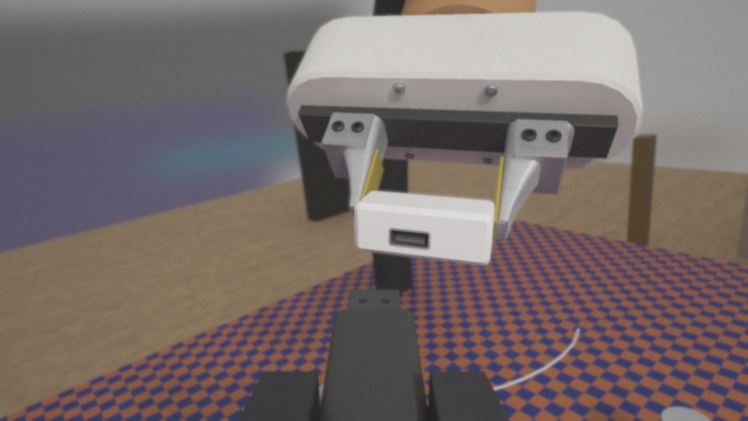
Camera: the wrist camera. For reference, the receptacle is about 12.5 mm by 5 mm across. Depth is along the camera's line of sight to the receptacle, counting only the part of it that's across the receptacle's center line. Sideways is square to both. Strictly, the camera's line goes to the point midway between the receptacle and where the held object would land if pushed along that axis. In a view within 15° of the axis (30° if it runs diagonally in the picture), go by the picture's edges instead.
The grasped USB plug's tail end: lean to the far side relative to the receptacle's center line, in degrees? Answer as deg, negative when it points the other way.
-8
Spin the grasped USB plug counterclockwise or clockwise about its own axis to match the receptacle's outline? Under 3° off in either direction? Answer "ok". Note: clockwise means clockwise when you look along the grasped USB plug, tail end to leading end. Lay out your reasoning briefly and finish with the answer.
Across its leading end, its midline runs from [349, 297] to [398, 297]
Matched to the receptacle, that would run from [349, 297] to [398, 297]
So it's rolled about 0°
=> ok
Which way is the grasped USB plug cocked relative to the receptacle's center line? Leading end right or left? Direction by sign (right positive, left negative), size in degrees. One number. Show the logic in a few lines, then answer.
Leading end at [373, 297]
30 mm back along its center line: [373, 379]
If it were straight, that would be at [328, 375]
The difference has a component of 41.6 px right
At about 5.45 px/mm, that's 41.6 / 5.45 = 7.6 mm
Its tail end leans asin(7.6 / 30) = 15° that way, so its leading end points left
=> -15
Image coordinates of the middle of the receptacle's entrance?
[409, 238]
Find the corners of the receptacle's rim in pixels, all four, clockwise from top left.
[390, 229], [428, 233], [428, 248], [390, 243]
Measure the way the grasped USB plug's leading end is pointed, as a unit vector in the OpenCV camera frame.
[0.00, -0.32, 0.95]
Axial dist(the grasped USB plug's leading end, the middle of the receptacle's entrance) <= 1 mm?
no
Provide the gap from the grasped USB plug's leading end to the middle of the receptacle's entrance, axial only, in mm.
39.5 mm
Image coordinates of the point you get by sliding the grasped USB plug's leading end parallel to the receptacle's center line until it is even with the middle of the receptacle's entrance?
[408, 238]
